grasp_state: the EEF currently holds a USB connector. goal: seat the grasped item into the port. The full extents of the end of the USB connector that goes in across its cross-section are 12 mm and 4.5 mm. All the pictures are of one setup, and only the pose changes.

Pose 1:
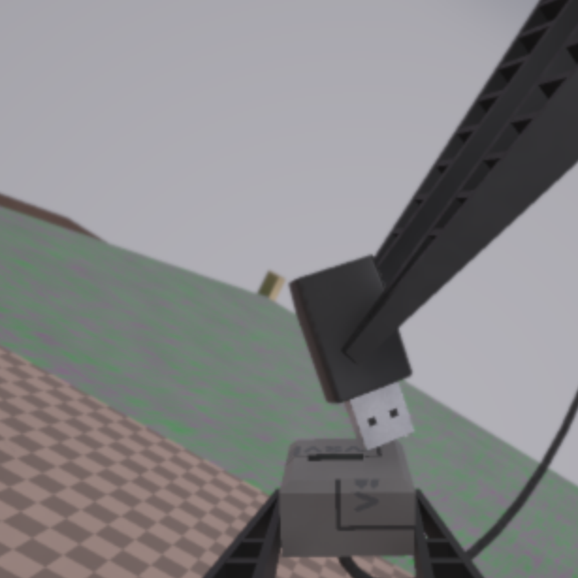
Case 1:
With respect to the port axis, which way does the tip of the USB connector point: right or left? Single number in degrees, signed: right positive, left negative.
18
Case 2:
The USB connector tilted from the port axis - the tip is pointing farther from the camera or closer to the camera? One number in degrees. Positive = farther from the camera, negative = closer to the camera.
-6
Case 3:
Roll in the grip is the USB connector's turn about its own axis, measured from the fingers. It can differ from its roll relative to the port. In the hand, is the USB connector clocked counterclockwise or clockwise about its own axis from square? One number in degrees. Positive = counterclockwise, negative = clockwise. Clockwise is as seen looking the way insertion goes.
2
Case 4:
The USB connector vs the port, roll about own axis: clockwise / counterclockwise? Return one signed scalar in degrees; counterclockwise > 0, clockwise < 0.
20
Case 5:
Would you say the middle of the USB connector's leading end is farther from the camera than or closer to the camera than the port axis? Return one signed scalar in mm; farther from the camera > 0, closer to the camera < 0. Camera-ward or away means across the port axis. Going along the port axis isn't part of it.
1.7
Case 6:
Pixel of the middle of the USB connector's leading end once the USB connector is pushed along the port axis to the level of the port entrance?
(387, 454)
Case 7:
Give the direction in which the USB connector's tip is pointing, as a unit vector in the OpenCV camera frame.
[0.32, 0.93, 0.19]

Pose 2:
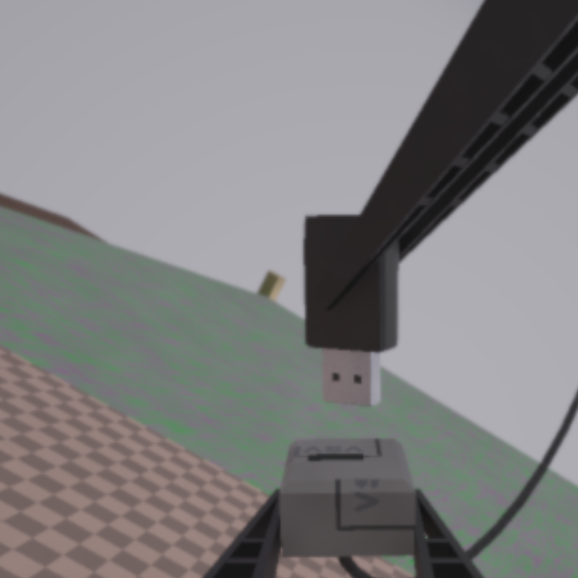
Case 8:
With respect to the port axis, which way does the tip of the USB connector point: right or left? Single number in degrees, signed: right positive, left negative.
0
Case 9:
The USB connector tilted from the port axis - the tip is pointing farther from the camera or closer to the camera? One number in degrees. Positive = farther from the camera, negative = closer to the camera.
0
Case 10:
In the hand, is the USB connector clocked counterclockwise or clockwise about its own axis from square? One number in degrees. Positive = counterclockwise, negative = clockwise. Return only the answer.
0
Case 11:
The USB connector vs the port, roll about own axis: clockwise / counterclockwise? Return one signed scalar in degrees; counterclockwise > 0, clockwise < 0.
-28
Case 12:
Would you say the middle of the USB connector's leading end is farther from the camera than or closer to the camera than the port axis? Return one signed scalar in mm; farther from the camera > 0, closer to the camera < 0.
3.3
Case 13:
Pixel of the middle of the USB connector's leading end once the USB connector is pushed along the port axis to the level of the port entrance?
(351, 452)
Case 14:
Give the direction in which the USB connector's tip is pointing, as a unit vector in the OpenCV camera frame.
[0.00, 0.95, 0.30]

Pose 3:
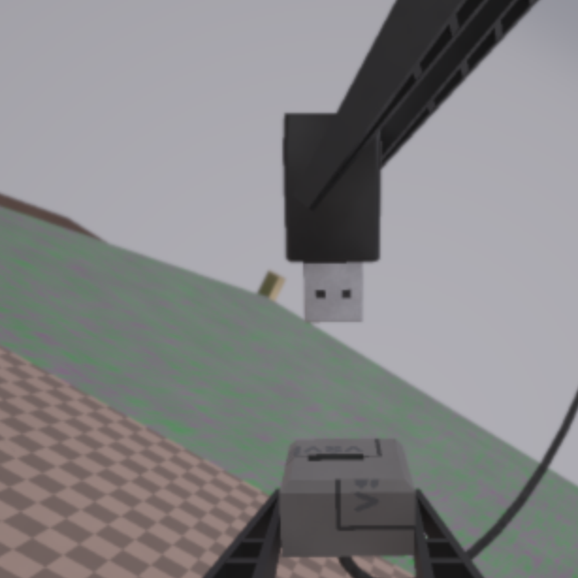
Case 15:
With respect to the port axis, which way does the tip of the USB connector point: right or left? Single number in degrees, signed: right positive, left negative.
0
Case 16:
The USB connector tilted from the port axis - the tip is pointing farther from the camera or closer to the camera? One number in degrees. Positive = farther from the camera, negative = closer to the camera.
0
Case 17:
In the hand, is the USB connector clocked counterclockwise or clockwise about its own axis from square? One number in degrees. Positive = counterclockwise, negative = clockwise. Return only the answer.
15
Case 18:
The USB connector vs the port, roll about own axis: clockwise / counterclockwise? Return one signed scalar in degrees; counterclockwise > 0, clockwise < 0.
0
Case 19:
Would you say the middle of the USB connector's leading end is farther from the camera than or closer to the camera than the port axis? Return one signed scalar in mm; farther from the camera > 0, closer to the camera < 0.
0.1
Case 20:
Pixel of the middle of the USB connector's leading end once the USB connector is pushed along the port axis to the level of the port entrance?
(335, 457)
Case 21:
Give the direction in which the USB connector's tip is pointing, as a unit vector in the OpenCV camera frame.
[0.00, 0.95, 0.30]

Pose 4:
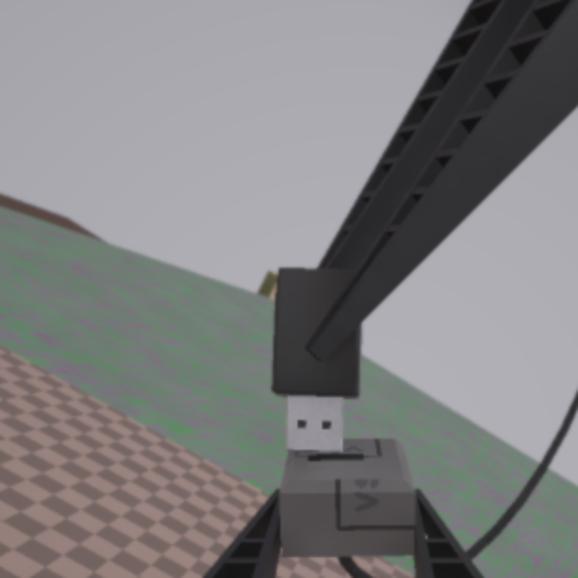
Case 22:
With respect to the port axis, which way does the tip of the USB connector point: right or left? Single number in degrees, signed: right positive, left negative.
-3
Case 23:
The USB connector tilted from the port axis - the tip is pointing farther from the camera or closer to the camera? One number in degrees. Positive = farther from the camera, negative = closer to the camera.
-18
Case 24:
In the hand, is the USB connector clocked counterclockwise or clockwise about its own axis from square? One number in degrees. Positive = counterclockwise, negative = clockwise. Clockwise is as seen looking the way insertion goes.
-31
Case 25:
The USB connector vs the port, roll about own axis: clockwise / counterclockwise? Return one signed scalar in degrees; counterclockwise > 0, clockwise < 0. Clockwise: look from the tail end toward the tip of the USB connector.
-4
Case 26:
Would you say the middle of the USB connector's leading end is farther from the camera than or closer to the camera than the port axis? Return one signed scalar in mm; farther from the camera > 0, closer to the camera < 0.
-0.5
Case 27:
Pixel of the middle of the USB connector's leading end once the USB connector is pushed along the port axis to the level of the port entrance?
(314, 458)
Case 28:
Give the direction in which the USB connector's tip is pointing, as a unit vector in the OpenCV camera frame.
[-0.04, 1.00, 0.00]

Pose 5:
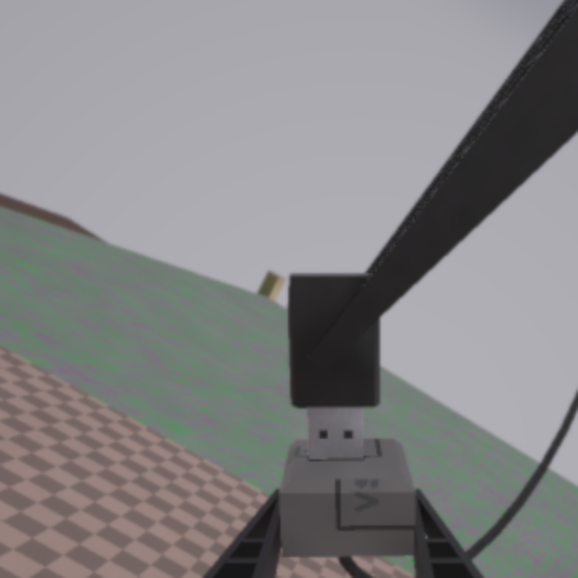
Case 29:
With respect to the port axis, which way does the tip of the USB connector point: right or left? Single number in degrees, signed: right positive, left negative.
0
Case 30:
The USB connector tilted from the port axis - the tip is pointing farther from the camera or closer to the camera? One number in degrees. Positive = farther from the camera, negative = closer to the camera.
0
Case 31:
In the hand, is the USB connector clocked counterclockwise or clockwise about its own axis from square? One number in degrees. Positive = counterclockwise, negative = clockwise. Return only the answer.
0
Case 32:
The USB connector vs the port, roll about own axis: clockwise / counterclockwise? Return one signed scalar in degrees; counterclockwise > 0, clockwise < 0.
0
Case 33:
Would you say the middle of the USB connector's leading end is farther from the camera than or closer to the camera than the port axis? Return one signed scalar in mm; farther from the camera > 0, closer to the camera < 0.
-0.1
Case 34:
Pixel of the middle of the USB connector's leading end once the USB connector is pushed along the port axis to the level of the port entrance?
(336, 457)
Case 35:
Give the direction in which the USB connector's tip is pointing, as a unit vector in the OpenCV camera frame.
[0.00, 0.95, 0.31]

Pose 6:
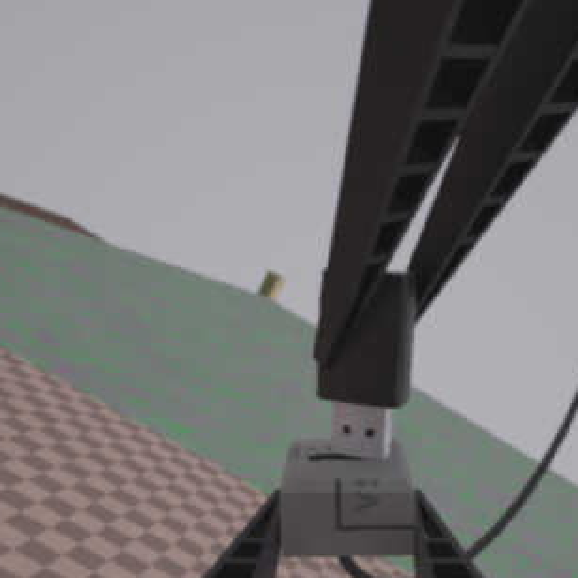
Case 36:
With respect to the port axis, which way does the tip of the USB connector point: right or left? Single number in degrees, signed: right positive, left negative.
-3
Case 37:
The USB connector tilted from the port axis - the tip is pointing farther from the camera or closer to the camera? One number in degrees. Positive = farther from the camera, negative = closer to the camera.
0
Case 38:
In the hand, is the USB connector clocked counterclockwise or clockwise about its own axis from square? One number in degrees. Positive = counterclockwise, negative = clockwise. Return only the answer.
29
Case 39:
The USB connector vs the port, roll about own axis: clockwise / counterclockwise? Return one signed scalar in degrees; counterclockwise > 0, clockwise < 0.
-21
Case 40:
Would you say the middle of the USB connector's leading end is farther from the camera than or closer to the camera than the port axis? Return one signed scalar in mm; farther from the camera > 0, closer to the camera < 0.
-1.0
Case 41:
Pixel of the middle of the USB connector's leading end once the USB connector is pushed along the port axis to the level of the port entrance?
(360, 458)
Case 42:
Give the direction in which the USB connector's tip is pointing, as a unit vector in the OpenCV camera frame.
[-0.05, 0.95, 0.31]

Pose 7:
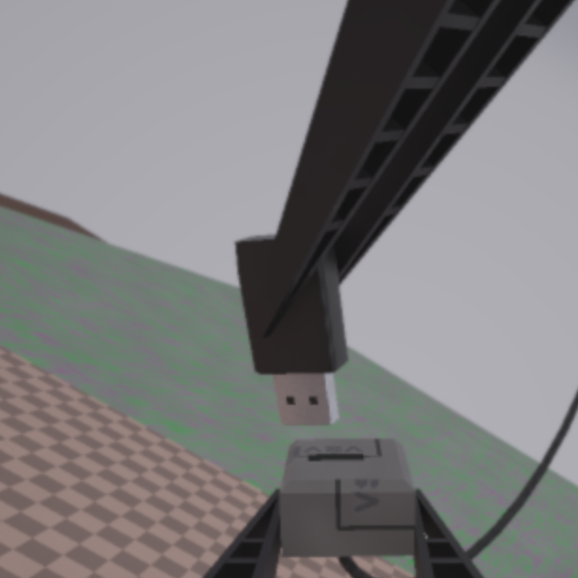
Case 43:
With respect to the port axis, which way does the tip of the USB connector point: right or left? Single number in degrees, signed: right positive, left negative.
7
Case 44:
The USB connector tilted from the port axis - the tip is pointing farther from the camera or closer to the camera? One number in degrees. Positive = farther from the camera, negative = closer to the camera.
5
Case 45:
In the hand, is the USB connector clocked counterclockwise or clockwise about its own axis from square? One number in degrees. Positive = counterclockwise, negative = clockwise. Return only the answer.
14
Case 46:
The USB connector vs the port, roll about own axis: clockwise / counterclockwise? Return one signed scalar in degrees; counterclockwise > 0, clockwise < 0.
-21
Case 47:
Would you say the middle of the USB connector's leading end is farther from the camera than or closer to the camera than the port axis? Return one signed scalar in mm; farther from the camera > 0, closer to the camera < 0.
-0.1
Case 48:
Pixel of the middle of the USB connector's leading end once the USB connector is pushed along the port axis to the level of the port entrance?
(310, 457)
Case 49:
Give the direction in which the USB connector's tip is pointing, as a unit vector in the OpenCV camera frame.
[0.11, 0.92, 0.39]
